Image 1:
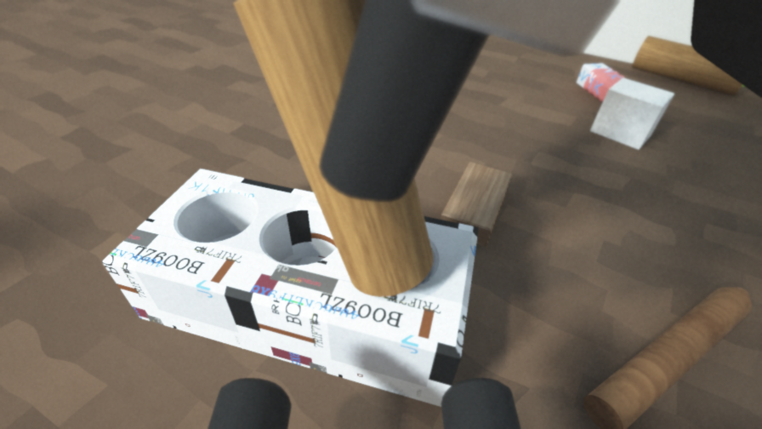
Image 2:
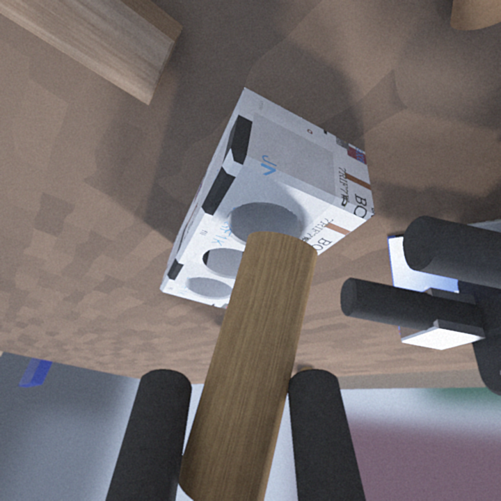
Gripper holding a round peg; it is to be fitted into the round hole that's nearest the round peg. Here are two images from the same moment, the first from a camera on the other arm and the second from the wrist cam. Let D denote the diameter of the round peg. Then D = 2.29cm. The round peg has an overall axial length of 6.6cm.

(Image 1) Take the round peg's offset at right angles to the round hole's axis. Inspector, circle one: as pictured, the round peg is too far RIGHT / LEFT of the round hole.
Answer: Left
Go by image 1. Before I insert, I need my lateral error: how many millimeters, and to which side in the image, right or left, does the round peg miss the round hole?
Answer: 1 mm, left
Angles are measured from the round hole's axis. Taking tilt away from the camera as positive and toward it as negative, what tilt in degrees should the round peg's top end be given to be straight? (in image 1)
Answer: -6°
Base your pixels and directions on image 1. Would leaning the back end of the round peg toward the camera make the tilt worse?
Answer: No
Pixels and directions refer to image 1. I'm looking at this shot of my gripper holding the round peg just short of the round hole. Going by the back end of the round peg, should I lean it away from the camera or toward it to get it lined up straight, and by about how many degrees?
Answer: Toward the camera, 6°
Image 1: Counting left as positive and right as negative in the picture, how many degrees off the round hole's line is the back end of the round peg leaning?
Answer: 17°
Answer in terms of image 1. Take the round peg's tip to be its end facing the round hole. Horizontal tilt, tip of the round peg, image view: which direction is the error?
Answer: Right
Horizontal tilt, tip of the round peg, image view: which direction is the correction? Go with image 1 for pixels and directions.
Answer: Left
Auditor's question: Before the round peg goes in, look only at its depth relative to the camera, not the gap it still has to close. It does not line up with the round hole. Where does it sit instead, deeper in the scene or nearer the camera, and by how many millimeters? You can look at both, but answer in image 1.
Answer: Nearer the camera, 7 mm
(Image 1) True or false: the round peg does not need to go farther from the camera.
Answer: False
